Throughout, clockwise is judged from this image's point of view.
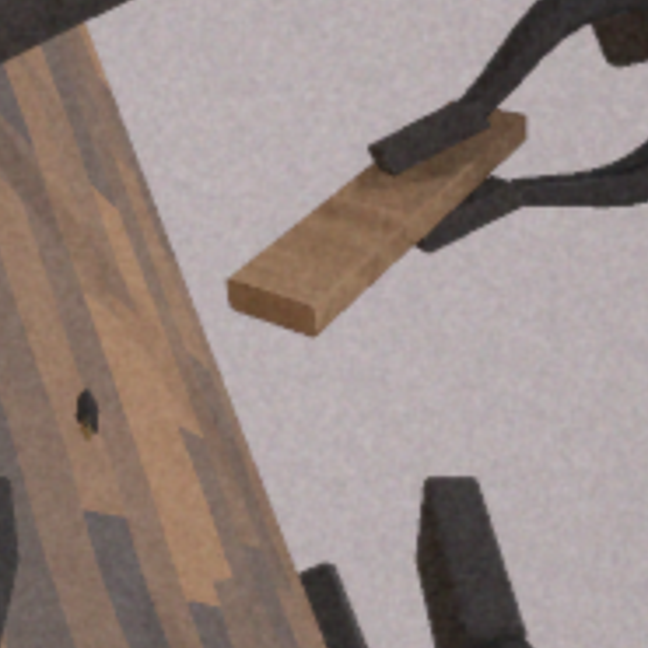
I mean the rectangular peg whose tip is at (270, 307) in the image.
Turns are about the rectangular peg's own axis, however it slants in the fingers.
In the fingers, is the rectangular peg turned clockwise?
Yes
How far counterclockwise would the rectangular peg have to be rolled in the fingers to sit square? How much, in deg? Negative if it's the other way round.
25.9
